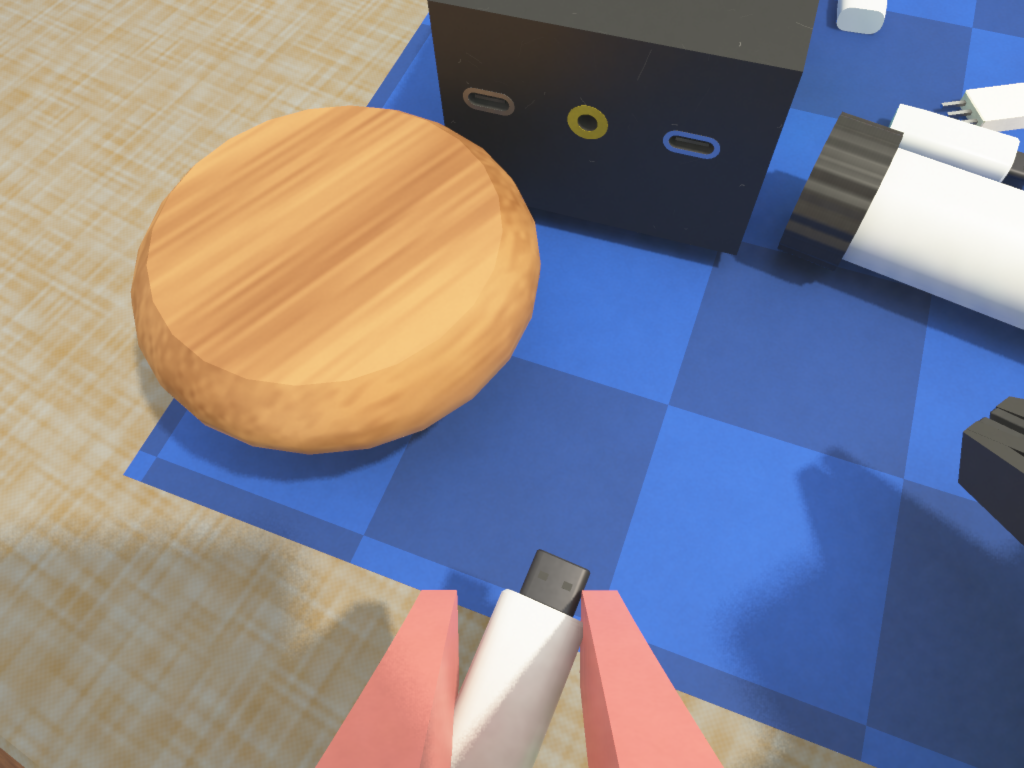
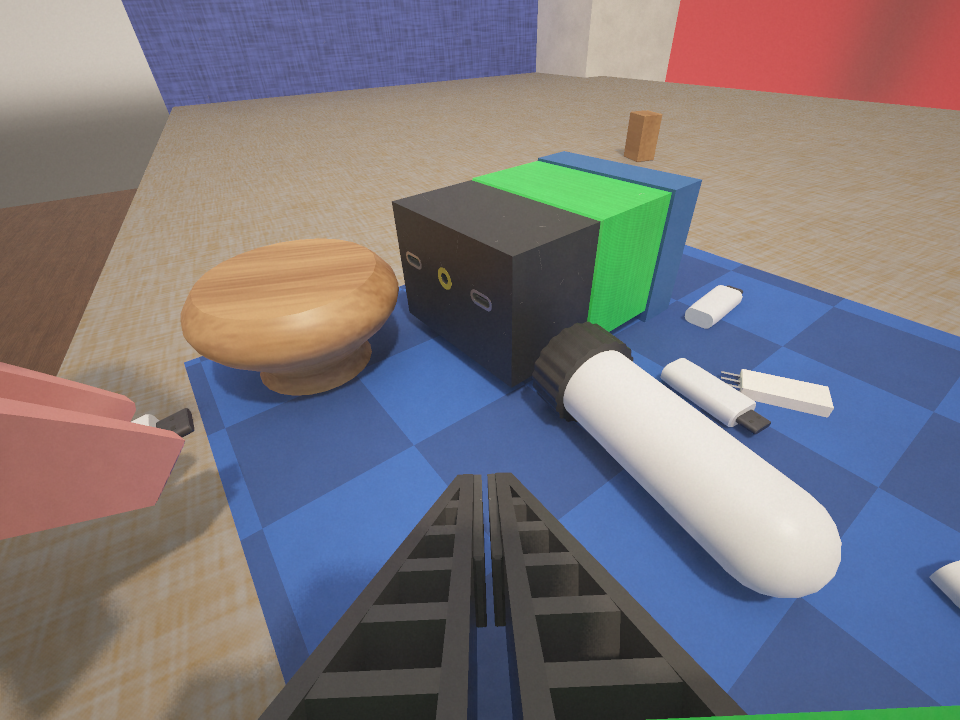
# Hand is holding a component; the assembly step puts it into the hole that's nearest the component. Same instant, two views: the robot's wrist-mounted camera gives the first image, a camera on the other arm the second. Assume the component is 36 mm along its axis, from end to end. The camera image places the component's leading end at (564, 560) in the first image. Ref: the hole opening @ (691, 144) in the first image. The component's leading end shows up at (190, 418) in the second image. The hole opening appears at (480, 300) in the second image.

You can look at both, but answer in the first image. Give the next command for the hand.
Swing the component's tail end 5° right and 10° closer to the camera, pivoting on its tip. Move the component 2.7 mm farther from the camera. Then guide it straight in.

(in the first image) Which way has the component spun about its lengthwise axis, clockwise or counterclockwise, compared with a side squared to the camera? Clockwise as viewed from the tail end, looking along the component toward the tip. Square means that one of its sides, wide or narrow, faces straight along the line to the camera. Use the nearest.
Counterclockwise
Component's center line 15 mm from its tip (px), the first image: (522, 661)
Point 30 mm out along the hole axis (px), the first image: (655, 260)
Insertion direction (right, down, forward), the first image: [0.32, -0.84, 0.45]
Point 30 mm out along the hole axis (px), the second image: (404, 333)
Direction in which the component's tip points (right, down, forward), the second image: [0.82, -0.48, 0.31]
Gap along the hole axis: 88.3 mm
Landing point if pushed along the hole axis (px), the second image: (480, 293)
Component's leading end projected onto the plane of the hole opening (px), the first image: (694, 134)

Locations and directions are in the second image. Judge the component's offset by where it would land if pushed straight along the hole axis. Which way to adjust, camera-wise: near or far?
Far.
